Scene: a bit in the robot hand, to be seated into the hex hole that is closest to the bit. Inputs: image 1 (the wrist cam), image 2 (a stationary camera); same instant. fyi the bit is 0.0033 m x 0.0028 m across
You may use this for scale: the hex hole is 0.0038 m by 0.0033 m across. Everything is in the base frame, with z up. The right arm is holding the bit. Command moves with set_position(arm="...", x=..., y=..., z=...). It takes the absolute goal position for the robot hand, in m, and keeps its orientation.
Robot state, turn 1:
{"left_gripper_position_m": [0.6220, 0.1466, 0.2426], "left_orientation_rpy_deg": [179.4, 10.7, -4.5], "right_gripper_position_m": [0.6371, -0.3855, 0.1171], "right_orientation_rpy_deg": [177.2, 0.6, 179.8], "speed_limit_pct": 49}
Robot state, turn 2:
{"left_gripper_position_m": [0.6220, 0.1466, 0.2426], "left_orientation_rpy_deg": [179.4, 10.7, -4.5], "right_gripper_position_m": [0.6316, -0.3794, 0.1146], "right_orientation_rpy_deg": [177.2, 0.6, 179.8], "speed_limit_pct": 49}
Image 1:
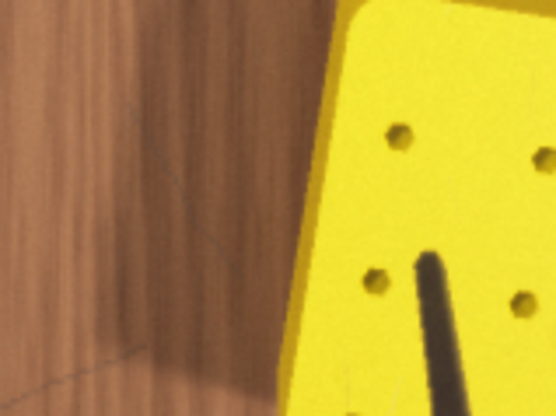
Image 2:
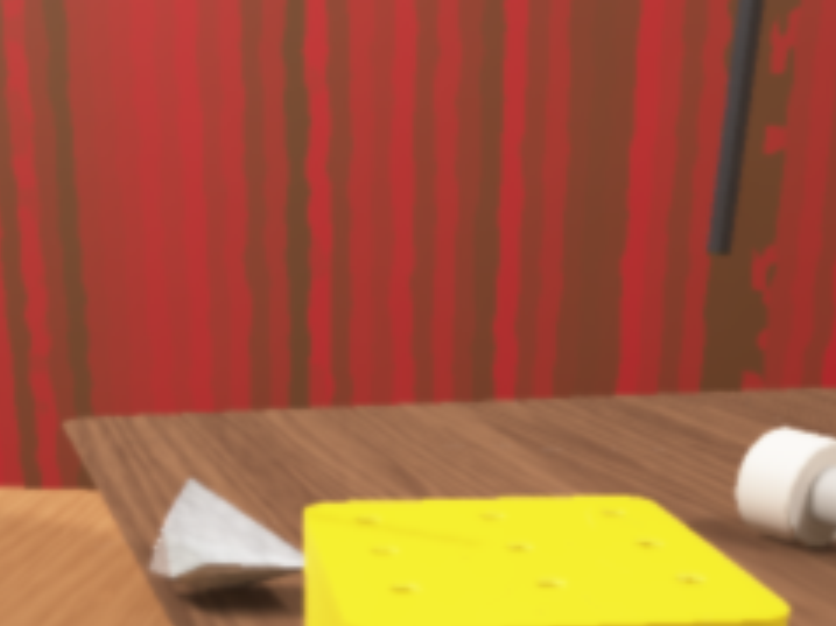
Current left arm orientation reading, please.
[179.4, 10.7, -4.5]
